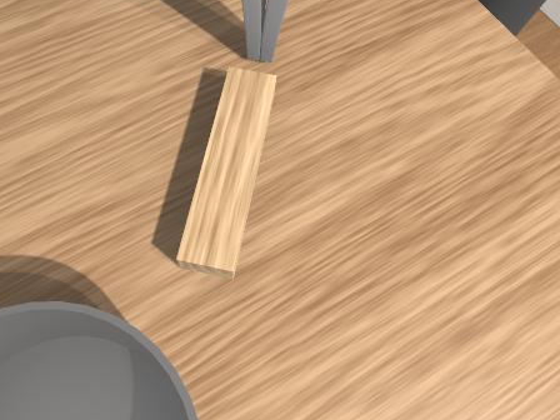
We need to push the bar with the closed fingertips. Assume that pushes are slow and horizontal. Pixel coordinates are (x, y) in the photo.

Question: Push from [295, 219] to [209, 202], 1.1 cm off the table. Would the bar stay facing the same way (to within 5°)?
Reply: No
